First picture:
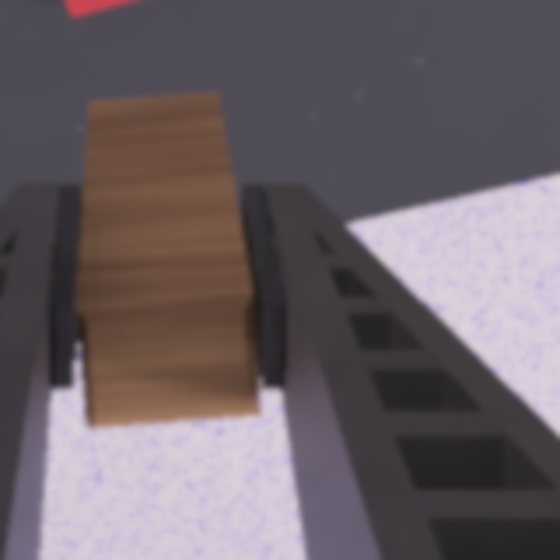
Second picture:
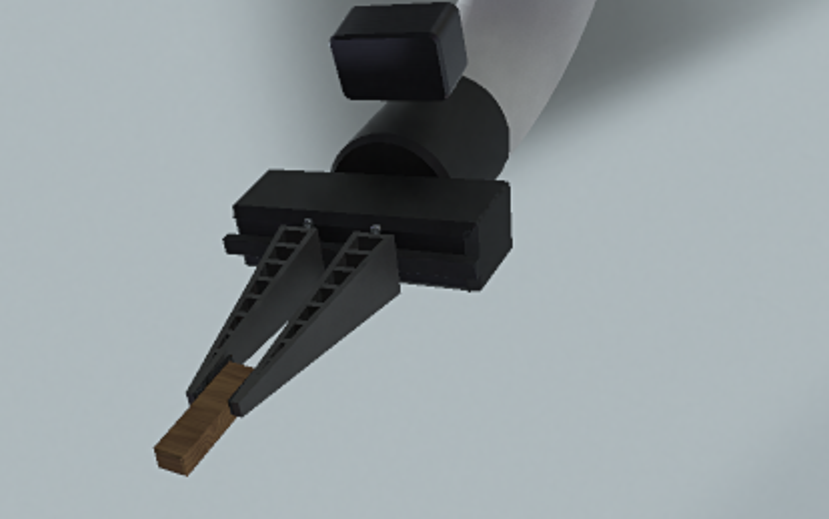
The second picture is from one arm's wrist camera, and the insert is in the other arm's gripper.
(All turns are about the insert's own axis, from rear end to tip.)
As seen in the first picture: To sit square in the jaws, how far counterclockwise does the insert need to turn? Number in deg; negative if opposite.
-5

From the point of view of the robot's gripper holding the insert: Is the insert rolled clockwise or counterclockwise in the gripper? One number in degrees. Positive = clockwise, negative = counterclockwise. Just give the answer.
-5
